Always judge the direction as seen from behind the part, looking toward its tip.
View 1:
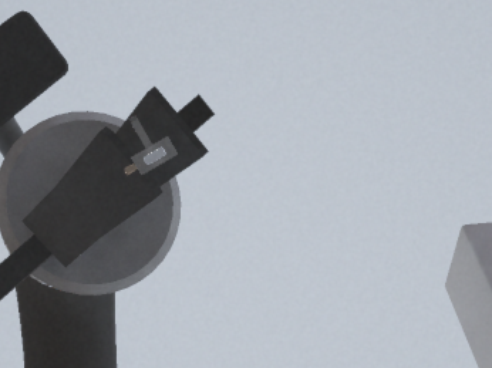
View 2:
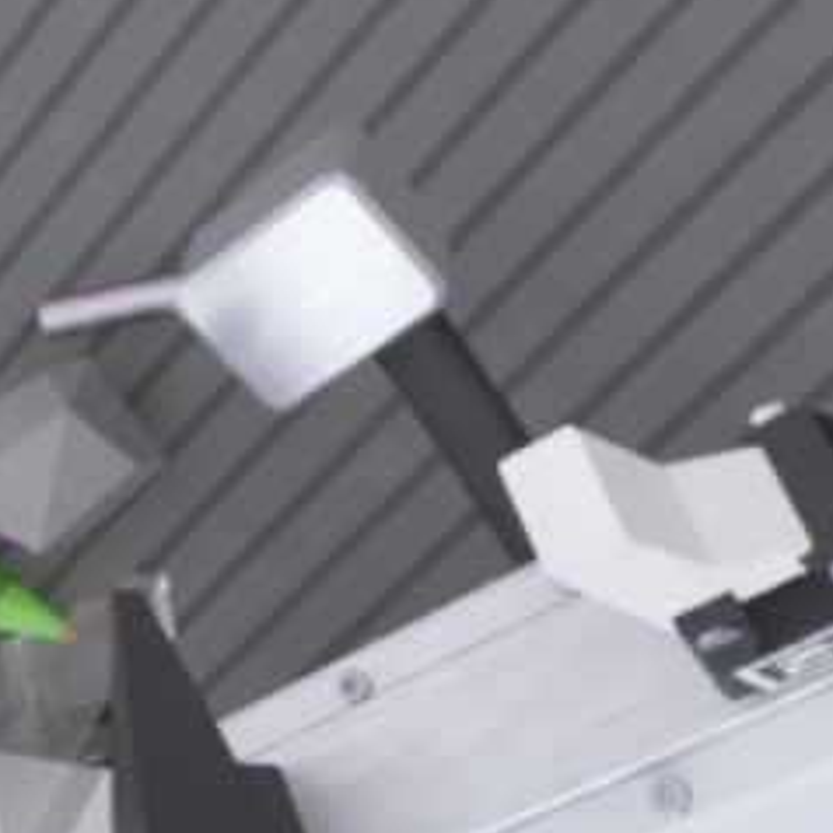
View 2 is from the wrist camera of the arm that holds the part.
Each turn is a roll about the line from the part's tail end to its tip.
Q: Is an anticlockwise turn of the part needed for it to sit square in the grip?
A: no

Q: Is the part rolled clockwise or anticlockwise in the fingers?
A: anticlockwise
